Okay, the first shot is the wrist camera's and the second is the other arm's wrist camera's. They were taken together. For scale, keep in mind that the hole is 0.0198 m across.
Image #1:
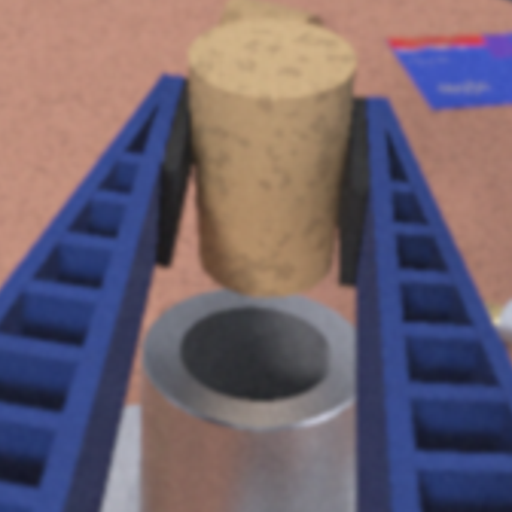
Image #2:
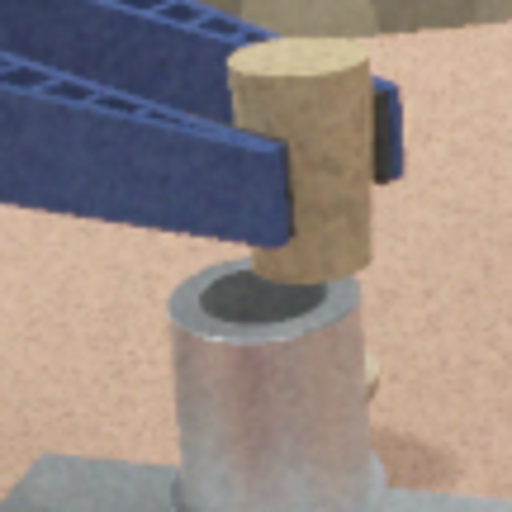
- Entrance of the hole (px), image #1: (256, 352)
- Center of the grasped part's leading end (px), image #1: (266, 256)
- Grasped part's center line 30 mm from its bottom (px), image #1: (272, 64)
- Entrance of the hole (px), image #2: (263, 294)
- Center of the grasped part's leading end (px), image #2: (312, 260)
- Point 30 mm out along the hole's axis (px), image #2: (250, 108)
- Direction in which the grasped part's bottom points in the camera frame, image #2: [0.05, 0.98, 0.19]
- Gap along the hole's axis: 8 mm
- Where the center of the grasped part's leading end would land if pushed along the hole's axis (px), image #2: (316, 312)
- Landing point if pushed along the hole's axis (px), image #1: (262, 304)

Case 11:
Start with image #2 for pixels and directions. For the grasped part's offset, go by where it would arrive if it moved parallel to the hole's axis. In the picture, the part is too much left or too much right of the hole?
Too much right

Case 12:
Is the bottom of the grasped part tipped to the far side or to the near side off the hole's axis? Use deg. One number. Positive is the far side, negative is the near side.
-3

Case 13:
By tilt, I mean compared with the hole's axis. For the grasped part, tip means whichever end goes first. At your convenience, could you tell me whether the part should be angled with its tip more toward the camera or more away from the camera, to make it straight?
Away

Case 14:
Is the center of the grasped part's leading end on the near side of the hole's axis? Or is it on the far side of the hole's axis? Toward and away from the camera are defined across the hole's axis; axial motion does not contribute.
Near side

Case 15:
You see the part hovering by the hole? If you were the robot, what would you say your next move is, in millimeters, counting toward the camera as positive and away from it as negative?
-7 mm
